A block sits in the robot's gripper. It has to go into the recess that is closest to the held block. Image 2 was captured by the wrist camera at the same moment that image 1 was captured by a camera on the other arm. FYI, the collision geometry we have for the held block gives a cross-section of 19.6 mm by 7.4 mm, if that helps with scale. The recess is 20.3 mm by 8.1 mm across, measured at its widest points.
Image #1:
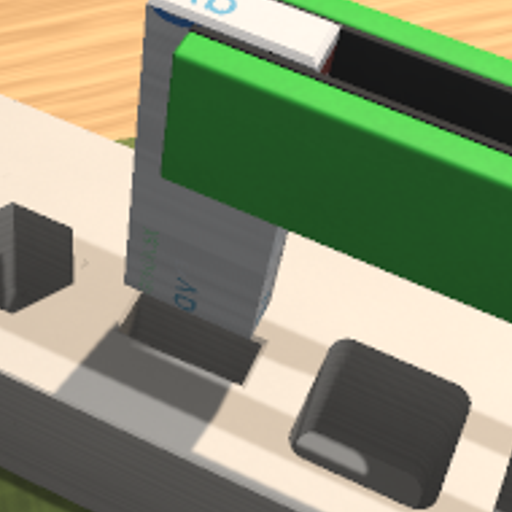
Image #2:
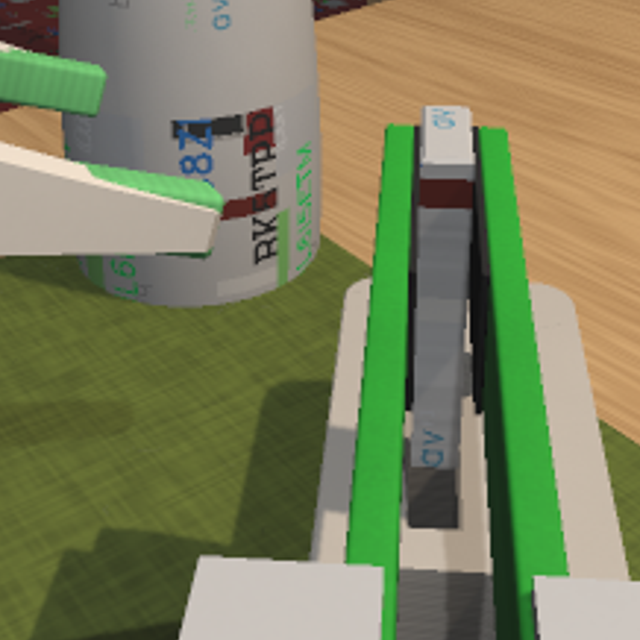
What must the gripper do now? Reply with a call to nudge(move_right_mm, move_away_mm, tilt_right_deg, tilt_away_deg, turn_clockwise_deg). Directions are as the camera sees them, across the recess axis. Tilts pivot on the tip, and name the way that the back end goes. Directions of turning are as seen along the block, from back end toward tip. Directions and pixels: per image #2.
nudge(0.0, -0.1, 0, 0, 0)
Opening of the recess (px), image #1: (190, 335)
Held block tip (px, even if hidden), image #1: (196, 295)
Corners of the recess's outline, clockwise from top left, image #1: (142, 289), (263, 342), (242, 384), (117, 328)
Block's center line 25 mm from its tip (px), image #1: (215, 181)
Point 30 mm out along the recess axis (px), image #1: (212, 209)
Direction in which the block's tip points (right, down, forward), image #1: [-0.09, 0.61, 0.79]
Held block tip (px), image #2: (434, 430)
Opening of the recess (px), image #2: (432, 481)
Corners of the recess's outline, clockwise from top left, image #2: (409, 440), (456, 443), (458, 527), (406, 524)
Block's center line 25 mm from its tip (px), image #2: (439, 298)
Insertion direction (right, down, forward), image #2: [0.00, 0.92, 0.38]
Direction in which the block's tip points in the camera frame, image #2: [0.00, 0.92, 0.38]
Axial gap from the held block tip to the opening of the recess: 10.4 mm
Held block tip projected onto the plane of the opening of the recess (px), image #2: (432, 481)
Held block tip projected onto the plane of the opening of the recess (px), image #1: (190, 335)
